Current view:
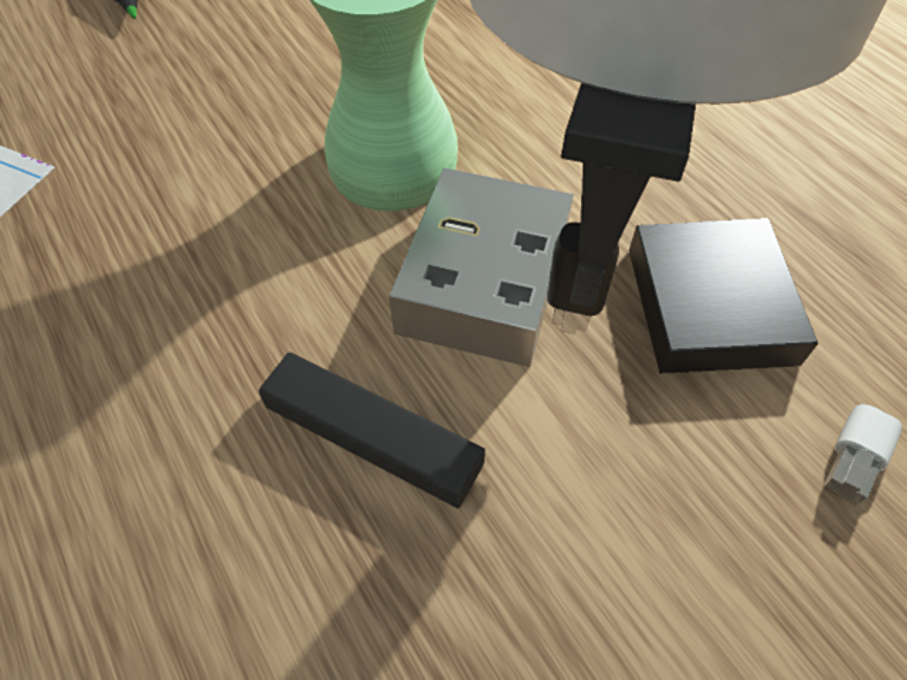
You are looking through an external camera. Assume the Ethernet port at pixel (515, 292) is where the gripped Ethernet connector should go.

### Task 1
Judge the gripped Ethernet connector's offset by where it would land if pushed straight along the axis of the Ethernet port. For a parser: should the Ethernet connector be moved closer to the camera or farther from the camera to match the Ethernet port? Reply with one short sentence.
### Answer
It should be moved farther from the camera.
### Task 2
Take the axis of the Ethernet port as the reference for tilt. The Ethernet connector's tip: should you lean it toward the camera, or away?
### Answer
toward
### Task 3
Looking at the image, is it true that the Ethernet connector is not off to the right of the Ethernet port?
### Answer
No
